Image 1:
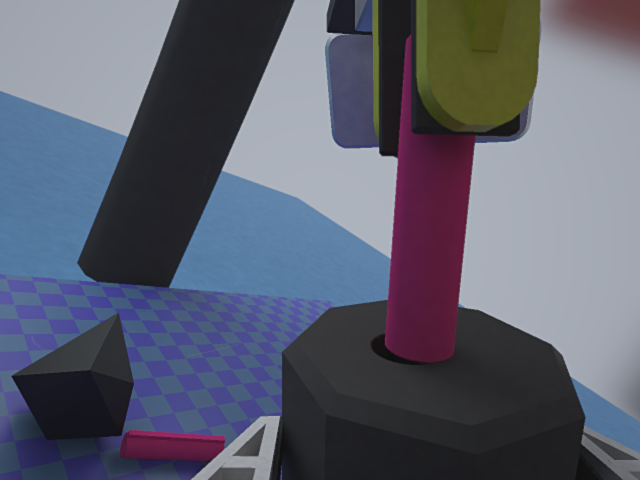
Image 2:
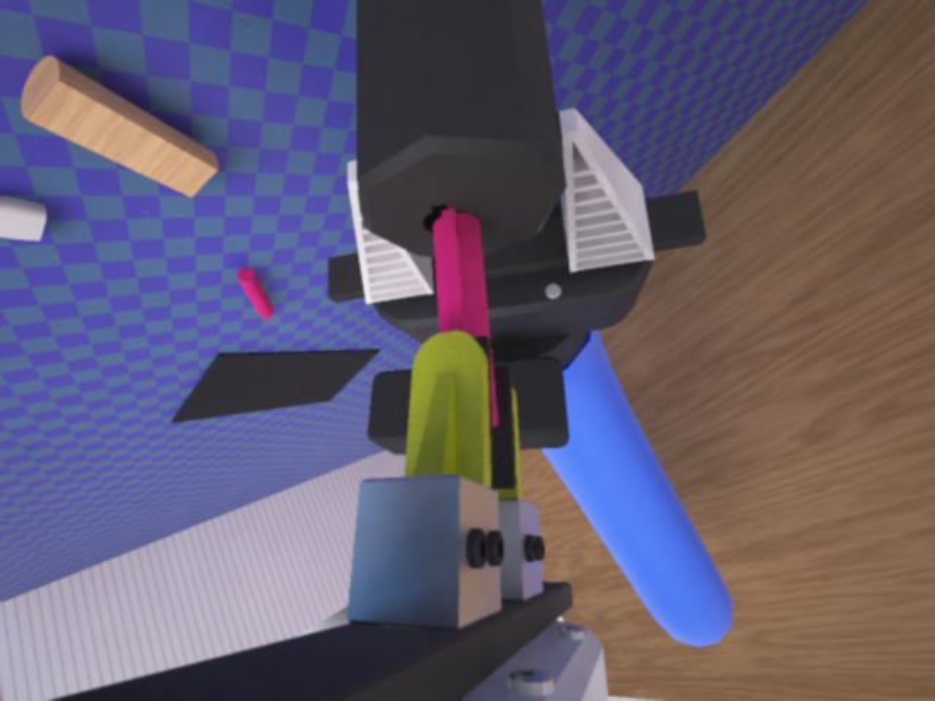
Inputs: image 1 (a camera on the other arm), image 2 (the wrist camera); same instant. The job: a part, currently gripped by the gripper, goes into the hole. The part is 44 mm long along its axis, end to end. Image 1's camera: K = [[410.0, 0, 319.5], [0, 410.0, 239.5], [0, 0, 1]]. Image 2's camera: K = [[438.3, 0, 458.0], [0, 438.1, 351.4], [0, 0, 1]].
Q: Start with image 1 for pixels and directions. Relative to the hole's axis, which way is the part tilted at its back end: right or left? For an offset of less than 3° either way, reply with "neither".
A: neither
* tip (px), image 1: (418, 347)
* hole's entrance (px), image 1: (405, 347)
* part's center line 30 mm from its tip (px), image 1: (435, 147)
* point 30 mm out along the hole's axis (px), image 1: (419, 149)
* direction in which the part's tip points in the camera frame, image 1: [-0.04, 0.98, 0.18]
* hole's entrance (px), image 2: (447, 223)
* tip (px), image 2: (456, 225)
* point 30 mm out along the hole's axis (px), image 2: (455, 355)
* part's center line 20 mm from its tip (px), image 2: (462, 309)
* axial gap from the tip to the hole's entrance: 0.4 mm
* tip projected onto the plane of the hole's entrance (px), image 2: (456, 223)
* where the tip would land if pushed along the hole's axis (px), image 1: (418, 350)

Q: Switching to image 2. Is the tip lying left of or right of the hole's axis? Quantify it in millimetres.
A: right, 1.9 mm

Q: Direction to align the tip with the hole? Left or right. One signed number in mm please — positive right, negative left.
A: -1.9
